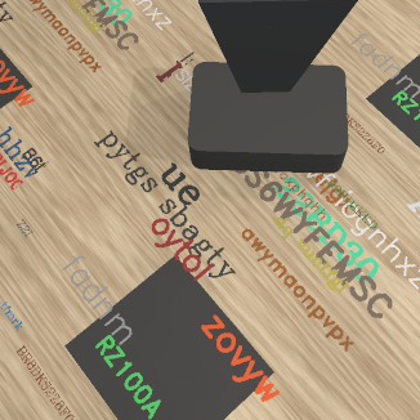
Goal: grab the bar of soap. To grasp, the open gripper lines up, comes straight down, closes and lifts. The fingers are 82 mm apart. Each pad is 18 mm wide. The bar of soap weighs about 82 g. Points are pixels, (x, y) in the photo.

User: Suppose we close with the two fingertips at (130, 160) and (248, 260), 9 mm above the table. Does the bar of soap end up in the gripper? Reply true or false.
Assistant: false
